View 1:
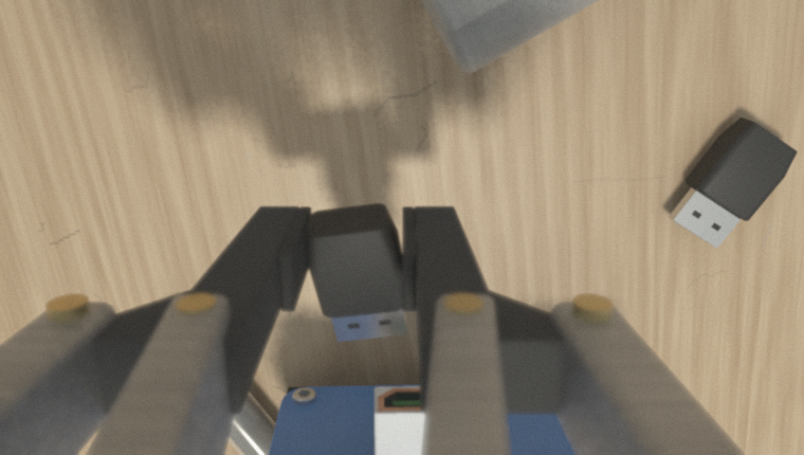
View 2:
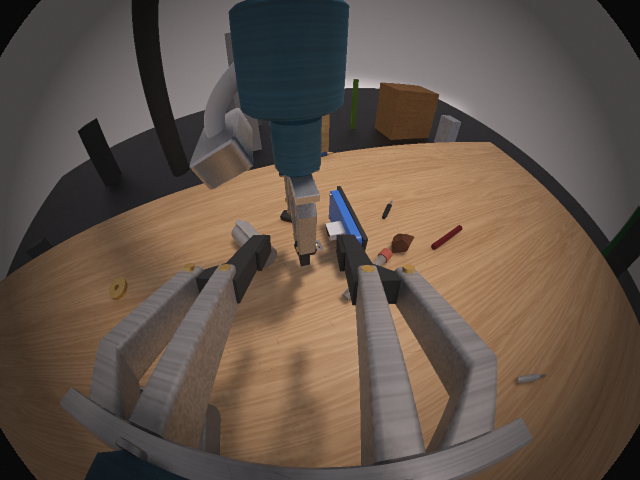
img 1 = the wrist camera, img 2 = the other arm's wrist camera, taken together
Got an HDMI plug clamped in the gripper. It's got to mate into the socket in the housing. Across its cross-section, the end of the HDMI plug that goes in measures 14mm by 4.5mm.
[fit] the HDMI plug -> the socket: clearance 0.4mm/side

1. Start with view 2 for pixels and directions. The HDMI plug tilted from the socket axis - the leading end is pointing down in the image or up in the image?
Down
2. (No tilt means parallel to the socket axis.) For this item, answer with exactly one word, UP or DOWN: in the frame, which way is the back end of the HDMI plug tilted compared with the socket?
UP
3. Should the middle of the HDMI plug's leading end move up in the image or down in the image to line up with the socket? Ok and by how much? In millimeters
13.2 mm up
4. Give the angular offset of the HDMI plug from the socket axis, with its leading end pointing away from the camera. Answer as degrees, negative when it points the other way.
20
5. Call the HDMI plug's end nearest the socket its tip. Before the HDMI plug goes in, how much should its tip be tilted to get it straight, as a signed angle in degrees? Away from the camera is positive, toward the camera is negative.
-20°
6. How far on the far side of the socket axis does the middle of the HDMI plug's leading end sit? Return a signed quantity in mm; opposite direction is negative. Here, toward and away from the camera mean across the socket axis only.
1.4
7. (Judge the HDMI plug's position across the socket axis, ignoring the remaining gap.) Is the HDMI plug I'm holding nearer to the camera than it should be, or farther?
It's farther than it should be.
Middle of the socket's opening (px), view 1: (422, 399)
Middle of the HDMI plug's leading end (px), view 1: (373, 330)
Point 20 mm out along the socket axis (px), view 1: (423, 305)
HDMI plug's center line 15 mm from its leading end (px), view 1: (360, 275)
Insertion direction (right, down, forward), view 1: [0.00, 0.94, 0.34]
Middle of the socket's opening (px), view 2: (327, 232)
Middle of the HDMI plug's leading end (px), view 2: (320, 245)
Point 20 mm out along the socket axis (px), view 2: (309, 235)
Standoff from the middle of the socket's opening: 9.9 mm
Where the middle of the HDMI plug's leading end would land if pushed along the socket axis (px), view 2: (329, 244)
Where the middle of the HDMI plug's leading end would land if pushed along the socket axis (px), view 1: (373, 373)
